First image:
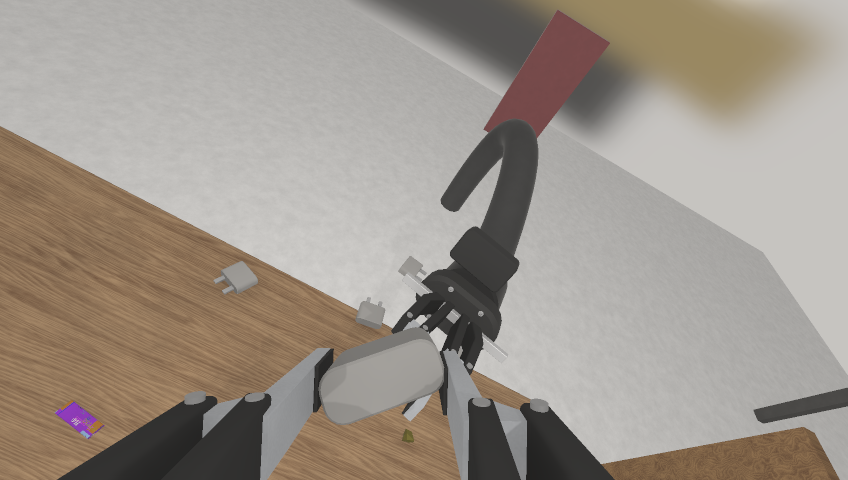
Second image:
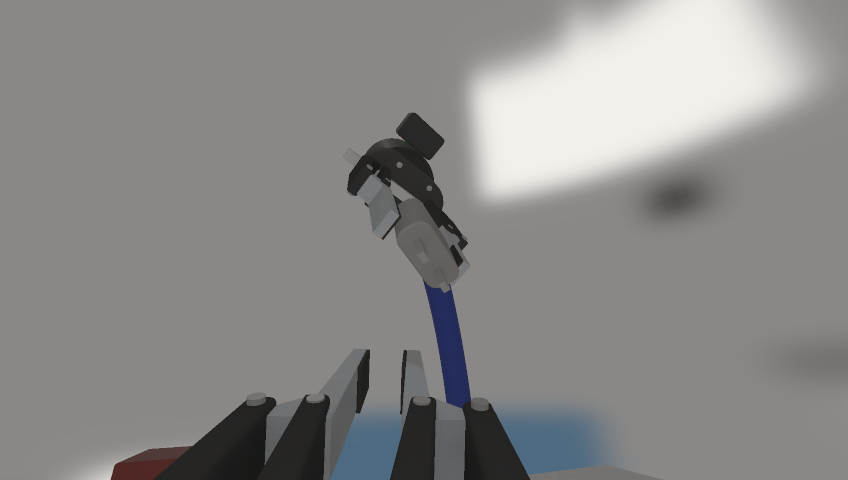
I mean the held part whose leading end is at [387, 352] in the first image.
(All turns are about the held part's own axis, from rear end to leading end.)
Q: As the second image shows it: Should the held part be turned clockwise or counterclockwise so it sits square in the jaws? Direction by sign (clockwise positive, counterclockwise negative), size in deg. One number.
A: -20
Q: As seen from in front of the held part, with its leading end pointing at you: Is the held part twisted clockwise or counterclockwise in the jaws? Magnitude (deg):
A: 20 degrees clockwise
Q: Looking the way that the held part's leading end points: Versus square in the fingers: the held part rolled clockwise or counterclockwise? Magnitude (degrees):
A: 20 degrees counterclockwise
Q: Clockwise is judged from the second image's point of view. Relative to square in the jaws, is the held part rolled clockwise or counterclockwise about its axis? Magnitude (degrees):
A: 20 degrees clockwise
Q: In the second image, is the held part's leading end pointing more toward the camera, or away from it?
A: toward
